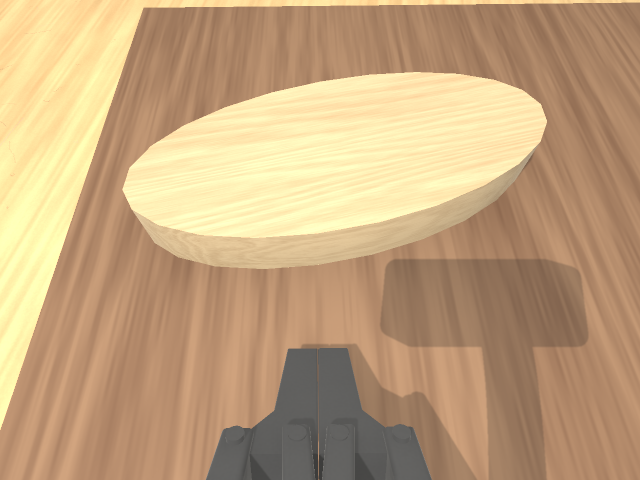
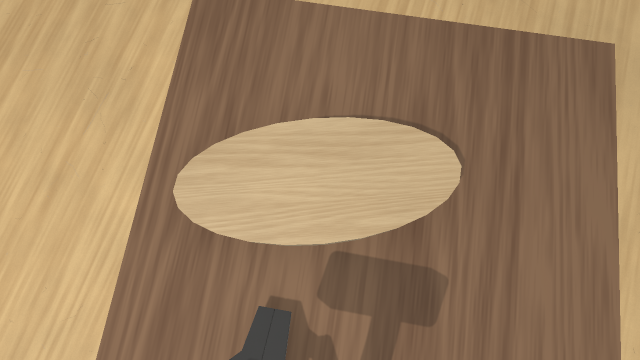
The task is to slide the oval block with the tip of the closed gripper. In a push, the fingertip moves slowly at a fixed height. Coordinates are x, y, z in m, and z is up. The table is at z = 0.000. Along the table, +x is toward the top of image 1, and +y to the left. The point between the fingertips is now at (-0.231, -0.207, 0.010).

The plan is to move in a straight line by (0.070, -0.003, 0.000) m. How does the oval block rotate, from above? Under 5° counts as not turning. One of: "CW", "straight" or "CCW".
CW

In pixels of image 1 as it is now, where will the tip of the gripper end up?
(324, 190)

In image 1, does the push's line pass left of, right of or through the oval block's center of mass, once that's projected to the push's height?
Left of it
